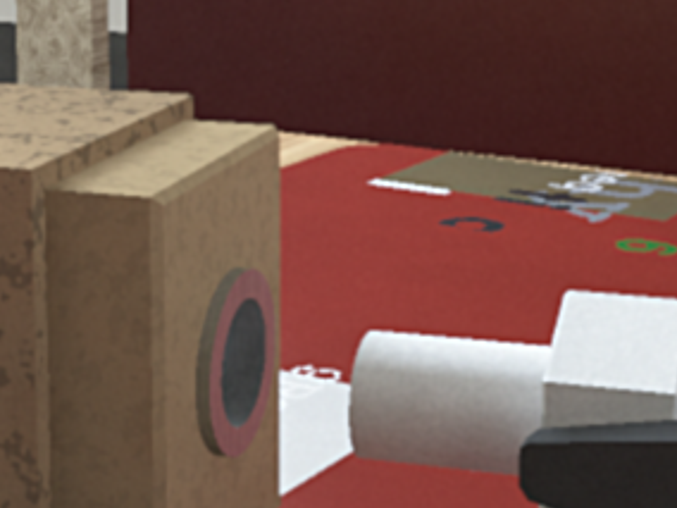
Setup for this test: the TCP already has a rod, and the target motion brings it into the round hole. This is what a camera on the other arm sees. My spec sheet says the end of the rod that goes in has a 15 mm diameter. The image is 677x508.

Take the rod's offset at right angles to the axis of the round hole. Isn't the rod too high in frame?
No

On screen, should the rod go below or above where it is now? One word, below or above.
above
